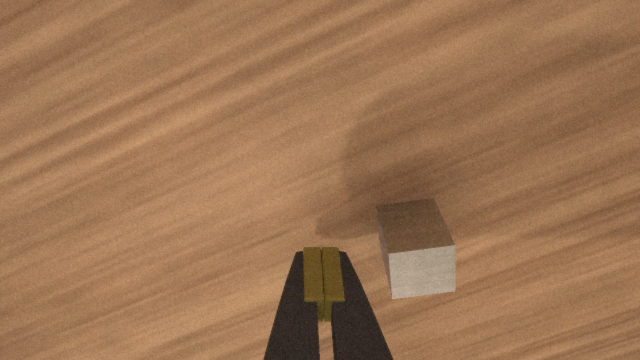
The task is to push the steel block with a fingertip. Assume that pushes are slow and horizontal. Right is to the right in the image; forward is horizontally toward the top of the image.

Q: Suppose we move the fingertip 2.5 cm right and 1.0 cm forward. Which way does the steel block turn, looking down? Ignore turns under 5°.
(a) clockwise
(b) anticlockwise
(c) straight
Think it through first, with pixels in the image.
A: The push goes from (320, 257) to (389, 233).
In the image, it goes mostly right.
The center of mass is at (413, 246).
The push's line passes above the center of mass.
Pushing right, above the center of mass, turns it clockwise.
Answer: a

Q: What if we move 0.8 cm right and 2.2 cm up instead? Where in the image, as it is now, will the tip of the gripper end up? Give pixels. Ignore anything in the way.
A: (345, 297)

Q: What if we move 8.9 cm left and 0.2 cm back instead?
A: (77, 268)
